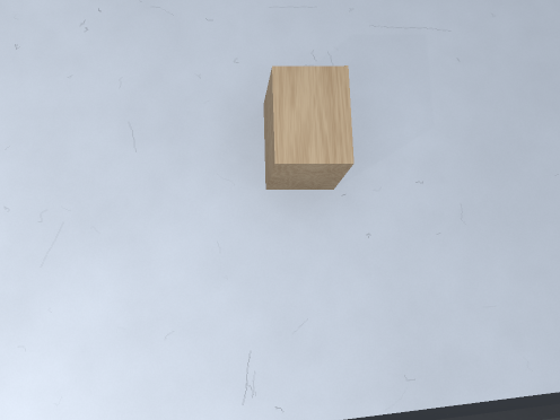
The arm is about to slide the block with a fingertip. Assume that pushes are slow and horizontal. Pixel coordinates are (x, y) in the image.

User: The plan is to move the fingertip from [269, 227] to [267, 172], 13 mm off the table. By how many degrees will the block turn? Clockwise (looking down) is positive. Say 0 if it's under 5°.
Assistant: 15
